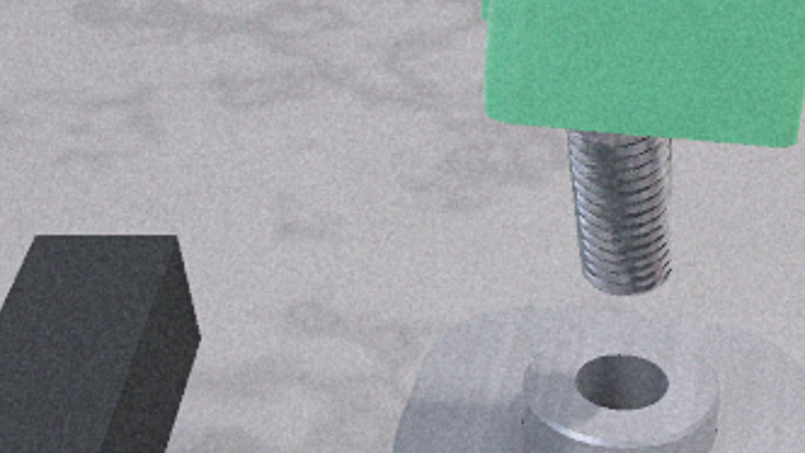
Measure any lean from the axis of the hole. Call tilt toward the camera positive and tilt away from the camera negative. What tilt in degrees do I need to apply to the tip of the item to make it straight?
+17°

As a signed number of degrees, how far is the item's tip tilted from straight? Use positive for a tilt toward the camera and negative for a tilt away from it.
-17°

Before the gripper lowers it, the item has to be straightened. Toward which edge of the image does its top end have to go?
Right

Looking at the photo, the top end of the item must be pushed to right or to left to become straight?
right

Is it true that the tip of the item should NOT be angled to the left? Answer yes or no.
no
